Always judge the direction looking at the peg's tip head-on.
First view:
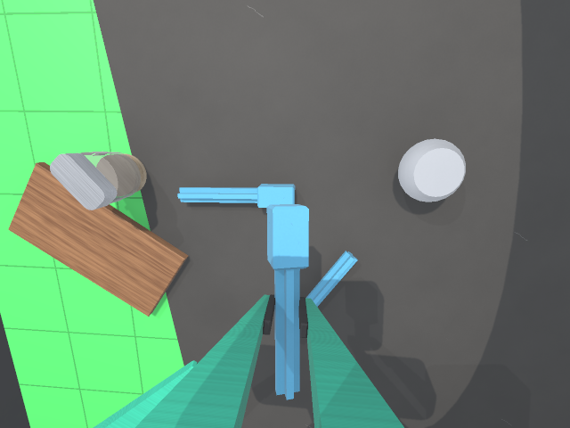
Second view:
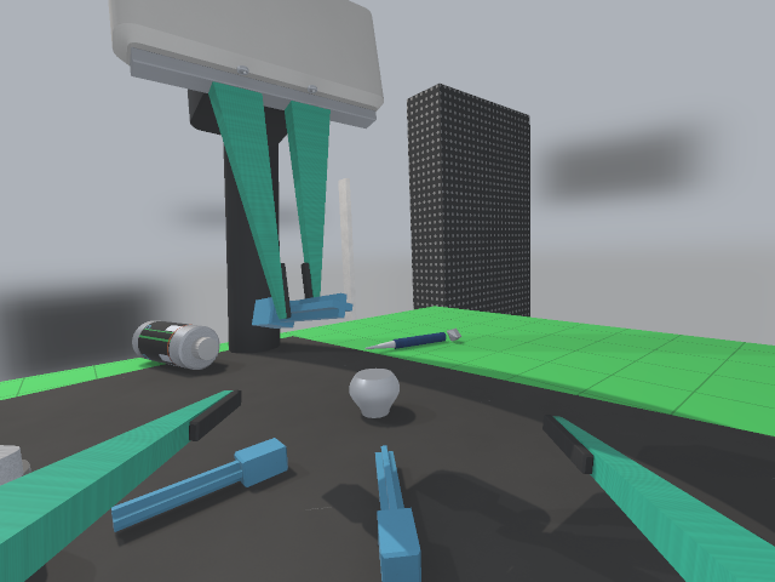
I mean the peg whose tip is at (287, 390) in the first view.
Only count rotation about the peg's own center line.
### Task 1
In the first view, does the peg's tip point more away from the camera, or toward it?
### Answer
away
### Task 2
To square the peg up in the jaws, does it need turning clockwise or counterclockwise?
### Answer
counterclockwise
